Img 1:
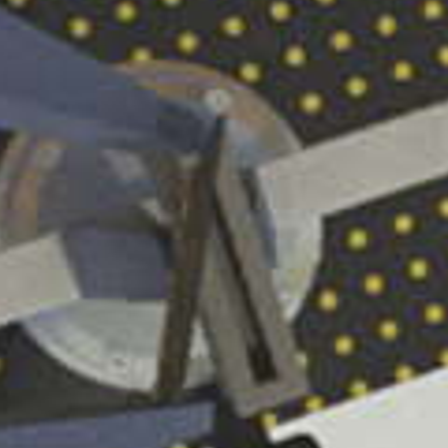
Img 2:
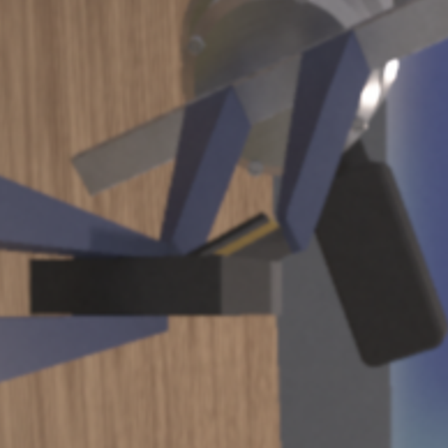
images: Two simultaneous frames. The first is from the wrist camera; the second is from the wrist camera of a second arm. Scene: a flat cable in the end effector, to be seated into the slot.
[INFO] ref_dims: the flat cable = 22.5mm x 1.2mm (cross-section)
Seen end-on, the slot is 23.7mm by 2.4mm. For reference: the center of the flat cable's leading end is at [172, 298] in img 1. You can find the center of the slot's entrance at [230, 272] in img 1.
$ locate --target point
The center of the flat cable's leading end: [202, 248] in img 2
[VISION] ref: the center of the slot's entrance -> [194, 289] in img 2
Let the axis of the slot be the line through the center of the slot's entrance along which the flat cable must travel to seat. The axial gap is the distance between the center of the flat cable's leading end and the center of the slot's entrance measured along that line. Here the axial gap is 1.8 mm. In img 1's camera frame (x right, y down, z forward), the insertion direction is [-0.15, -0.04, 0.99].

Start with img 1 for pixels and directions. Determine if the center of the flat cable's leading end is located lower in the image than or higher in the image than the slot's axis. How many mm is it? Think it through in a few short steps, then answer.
Tip at [172, 298], slot at [230, 272]
Gap along the axis ≈ 1.8 mm
Pushed straight in, it lands at [172, 296]
Its miss has a component of 24.1 px toward the bottom of the picture
Scale that way ≈ 9.73 px/mm
Offset = 24.1 / 9.73 = 2.5 mm
Final answer: lower, 2.5 mm
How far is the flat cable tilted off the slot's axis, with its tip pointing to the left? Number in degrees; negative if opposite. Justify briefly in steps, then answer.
Tip at [172, 298]
30 mm back along its center line: [194, 264]
If it were straight, that would be at [190, 321]
The difference has a component of 4.5 px to the right
At about 12.27 px/mm, that's 4.5 / 12.27 = 0.4 mm
Its rear end leans asin(0.4 / 30) = 1° that way, so its tip points to the left
Final answer: 1
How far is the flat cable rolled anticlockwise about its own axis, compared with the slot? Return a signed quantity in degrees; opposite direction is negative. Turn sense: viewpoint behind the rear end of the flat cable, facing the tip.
-28
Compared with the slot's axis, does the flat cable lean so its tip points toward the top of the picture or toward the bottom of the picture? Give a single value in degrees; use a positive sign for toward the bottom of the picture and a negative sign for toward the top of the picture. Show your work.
Tip at [172, 298]
30 mm back along its center line: [194, 264]
If it were straight, that would be at [190, 321]
The difference has a component of 56.2 px toward the top of the picture
At about 12.22 px/mm, that's 56.2 / 12.22 = 4.6 mm
Its rear end leans asin(4.6 / 30) = 9° that way, so its tip points toward the bottom of the picture
Final answer: 9
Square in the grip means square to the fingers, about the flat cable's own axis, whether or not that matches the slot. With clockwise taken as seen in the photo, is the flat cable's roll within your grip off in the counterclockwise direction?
No
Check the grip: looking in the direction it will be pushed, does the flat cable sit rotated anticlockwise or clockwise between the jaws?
It sits rotated clockwise between the jaws.
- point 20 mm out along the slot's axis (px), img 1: [249, 282]
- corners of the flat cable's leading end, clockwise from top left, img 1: [184, 188], [195, 190], [161, 409], [149, 407]
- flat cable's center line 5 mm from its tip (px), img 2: [210, 252]
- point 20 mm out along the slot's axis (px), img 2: [242, 291]
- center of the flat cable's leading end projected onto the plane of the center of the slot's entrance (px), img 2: [197, 248]
